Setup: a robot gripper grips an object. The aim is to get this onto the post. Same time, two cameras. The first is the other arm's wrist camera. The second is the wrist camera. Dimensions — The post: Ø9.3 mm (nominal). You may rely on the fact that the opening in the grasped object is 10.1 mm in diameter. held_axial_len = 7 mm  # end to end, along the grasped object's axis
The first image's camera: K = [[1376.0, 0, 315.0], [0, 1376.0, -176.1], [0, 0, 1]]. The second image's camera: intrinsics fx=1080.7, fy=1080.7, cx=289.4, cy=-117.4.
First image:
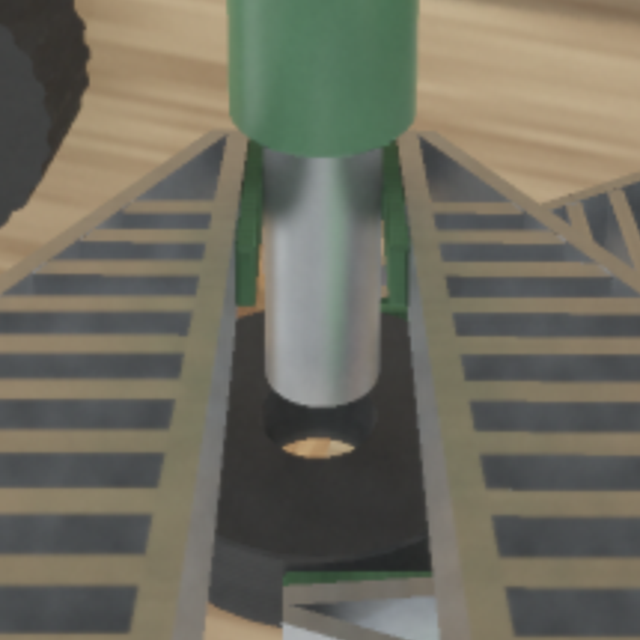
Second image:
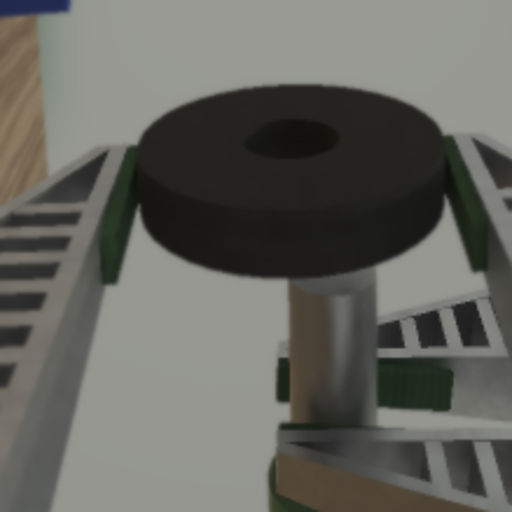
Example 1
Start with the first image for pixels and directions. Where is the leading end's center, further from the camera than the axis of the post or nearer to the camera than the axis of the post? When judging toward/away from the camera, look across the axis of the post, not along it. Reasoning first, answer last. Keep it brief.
The first image: leading end at [318, 414], post at [322, 367]
The second image: leading end at [292, 200], post at [332, 271]
Let g be the gap along the axis, d the offset away from the first image's camera, and s the offset to the right in the first image
s ≈ -0.3 mm
In the first image it looks 3.8 mm out along the axis: 0.79 g - 0.61 d = 3.8
In the second image it looks -4.0 mm across the axis (right is positive): -1.0 d + 0.04 s = -4.0
Solving: g = 7.9 mm, d = 4.0 mm
Answer: Further
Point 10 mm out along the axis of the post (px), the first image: [321, 469]
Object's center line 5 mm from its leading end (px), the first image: [318, 462]
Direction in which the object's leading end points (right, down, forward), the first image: [0.00, -0.96, -0.29]
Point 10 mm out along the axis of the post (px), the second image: [331, 181]
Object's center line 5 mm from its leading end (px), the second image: [291, 155]
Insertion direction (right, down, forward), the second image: [0.02, 0.99, 0.17]
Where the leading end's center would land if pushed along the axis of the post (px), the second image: [293, 271]
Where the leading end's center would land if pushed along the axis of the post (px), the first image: [318, 336]
